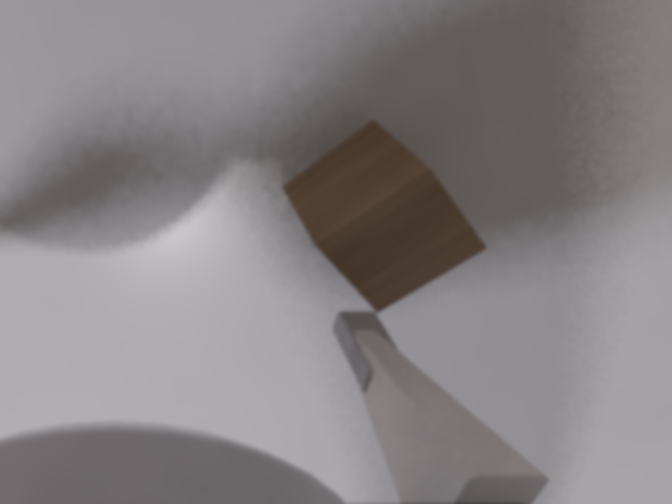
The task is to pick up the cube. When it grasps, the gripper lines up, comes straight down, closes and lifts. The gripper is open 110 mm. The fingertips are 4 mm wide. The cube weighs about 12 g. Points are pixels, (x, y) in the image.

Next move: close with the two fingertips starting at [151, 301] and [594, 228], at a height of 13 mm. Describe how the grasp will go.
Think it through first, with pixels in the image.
Way in: clear.
The fingers overlap it by 14 mm from their tips.
They meet a corner or a slope.
That's too steep for friction to hold.
Answer: It slips out as the fingers close.
